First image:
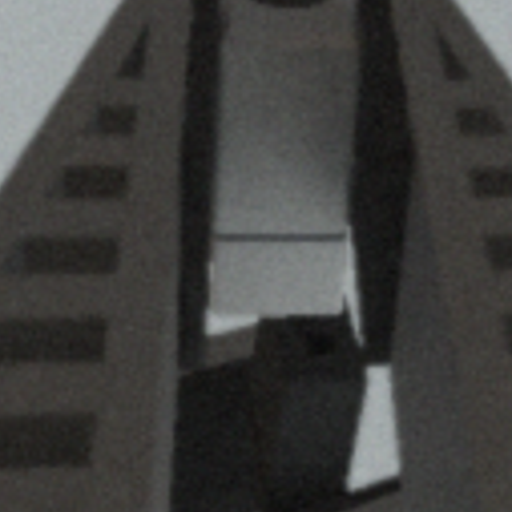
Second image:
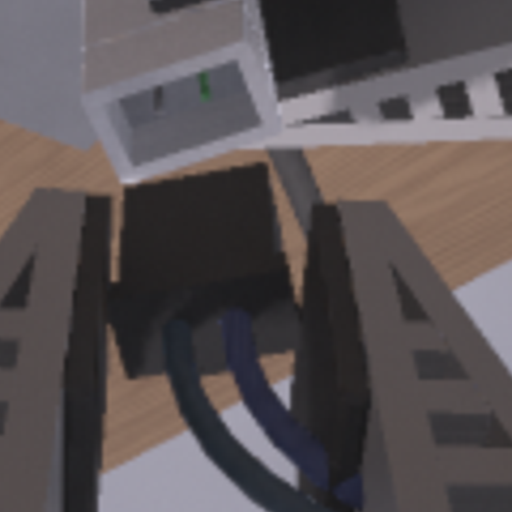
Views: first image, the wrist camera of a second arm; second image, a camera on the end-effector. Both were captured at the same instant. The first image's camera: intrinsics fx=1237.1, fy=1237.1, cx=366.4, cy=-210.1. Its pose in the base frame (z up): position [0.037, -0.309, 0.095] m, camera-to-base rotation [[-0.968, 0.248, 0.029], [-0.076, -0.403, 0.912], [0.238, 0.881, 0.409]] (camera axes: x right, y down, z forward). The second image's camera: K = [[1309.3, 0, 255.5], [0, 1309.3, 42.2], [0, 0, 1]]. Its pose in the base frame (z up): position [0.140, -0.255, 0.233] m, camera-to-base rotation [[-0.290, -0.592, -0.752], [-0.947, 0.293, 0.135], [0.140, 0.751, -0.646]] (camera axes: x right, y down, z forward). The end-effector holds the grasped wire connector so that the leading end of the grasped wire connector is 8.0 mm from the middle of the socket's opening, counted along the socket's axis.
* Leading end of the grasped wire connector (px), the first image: [315, 323]
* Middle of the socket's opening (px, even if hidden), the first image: [275, 247]
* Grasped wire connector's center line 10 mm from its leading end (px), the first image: [299, 412]
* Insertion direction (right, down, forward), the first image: [0.07, -0.94, -0.35]
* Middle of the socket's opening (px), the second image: [183, 114]
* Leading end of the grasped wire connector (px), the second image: [203, 206]
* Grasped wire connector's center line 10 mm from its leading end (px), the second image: [205, 284]
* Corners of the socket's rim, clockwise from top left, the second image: [101, 104], [236, 59], [263, 125], [132, 168]
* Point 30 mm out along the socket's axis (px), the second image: [206, 379]
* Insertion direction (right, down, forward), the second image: [-0.10, -0.52, 0.85]
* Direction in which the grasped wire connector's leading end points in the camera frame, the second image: [-0.05, -0.45, 0.89]
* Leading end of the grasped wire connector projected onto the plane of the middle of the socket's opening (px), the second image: [197, 148]
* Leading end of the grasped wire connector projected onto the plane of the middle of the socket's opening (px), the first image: [320, 246]

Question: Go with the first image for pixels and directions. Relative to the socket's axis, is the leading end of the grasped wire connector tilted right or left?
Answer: Right

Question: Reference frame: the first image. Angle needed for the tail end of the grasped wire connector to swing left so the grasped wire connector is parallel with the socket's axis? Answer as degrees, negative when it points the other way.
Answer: -5

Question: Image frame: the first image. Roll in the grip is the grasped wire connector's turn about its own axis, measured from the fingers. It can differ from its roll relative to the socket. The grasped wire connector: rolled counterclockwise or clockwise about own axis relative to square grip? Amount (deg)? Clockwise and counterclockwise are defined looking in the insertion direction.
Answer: Counterclockwise, 15 degrees

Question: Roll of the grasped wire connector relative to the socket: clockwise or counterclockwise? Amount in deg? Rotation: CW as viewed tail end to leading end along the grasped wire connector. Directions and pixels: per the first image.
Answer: Clockwise, 8 degrees

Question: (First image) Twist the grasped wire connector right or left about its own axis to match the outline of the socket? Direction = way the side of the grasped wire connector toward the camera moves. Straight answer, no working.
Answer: Left

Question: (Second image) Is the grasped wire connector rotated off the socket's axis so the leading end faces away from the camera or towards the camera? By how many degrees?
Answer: Away, 4 degrees

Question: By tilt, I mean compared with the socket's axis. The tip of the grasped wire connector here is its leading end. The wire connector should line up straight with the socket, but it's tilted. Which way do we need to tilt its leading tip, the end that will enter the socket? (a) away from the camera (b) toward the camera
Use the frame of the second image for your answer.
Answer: b

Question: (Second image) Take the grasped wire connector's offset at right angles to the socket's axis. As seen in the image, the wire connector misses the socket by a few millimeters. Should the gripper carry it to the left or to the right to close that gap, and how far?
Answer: To the left, 0.9 mm
